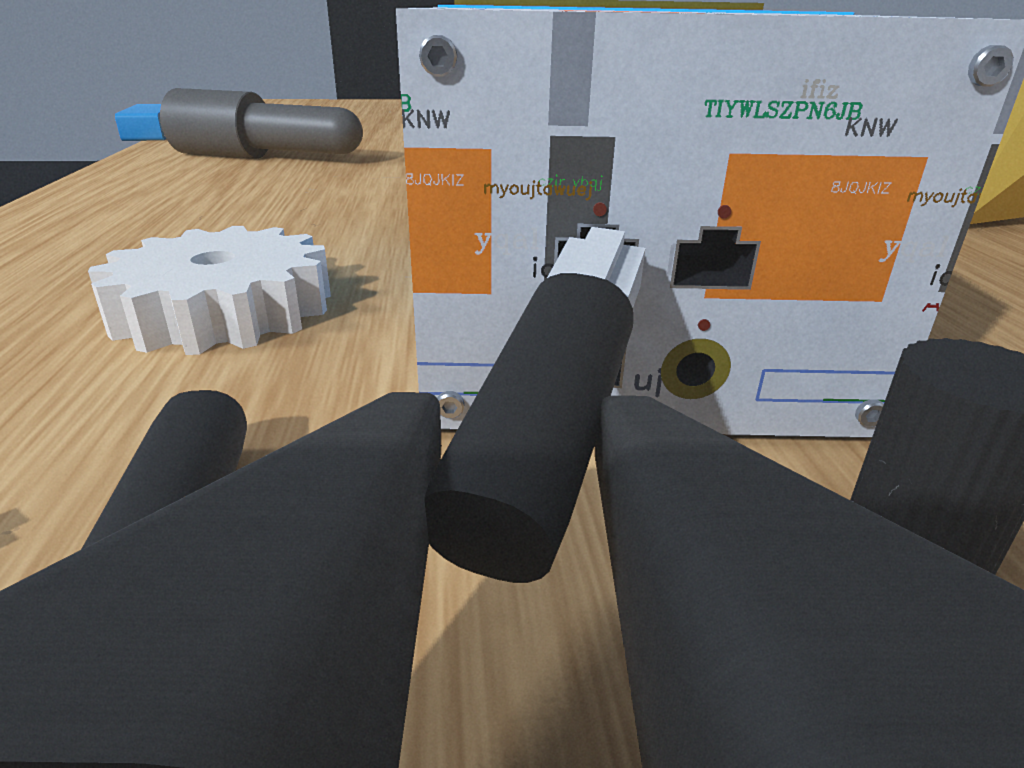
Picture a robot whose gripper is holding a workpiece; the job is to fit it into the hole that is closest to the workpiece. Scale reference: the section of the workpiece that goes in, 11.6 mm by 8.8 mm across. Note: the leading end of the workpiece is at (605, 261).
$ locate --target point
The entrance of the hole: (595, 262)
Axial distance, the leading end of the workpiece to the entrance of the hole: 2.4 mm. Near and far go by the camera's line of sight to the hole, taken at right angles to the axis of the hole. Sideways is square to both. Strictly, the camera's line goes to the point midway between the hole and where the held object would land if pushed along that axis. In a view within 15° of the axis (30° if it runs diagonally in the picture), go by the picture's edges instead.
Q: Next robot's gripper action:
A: Tilt the workpiece's rear end 20° right and 3° closer to the camera, pivoting on its tip. Move the workpiece 1.6 mm left and 0.6 mm farther from the camera. Then slide it straight in.
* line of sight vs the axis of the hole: 21°
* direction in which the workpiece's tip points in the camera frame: [0.32, -0.61, 0.73]
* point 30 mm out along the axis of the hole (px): (621, 348)
